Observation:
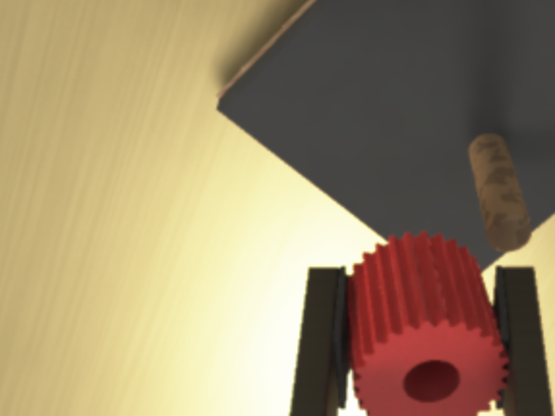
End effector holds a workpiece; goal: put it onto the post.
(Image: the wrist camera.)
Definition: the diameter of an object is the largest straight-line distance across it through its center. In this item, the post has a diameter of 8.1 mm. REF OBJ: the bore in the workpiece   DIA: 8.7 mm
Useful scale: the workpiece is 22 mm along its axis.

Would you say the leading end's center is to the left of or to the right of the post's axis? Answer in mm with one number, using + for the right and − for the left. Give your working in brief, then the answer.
Leading end at (413, 288), post at (510, 236)
Gap along the axis ≈ 7.1 mm
Pushed straight on, it lands at (411, 263)
Its miss has a component of 102.1 px to the left
Scale that way ≈ 5.66 px/mm
Offset = 102.1 / 5.66 = 18.0 mm
=> -18.0
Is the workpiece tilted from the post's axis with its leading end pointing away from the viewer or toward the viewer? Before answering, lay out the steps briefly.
Leading end at (413, 288)
20 mm back along its center line: (429, 372)
If it were straight, that would be at (420, 370)
The difference has a component of 3.8 px away from the viewer
At about 4.97 px/mm, that's 3.8 / 4.97 = 0.8 mm
Its back end leans asin(0.8 / 20) = 2° that way, so its leading end points toward the viewer
=> Toward
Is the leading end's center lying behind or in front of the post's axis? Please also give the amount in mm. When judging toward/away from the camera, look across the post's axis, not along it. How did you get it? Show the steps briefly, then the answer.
Leading end at (413, 288), post at (510, 236)
Gap along the axis ≈ 7.1 mm
Pushed straight on, it lands at (411, 263)
Its miss has a component of 11.1 px away from the viewer
Scale that way ≈ 4.61 px/mm
Offset = 11.1 / 4.61 = 2.4 mm
=> Behind, 2.4 mm
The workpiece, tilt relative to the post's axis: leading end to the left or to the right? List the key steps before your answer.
Leading end at (413, 288)
20 mm back along its center line: (429, 372)
If it were straight, that would be at (420, 370)
The difference has a component of 9.2 px to the right
At about 6.59 px/mm, that's 9.2 / 6.59 = 1.4 mm
Its back end leans asin(1.4 / 20) = 4° that way, so its leading end points to the left
=> Left
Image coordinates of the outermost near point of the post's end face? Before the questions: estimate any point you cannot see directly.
(508, 220)
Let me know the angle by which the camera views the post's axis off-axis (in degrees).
36 degrees
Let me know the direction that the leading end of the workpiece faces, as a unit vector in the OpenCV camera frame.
[-0.13, -0.51, 0.85]
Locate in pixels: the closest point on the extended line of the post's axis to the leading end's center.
(516, 260)
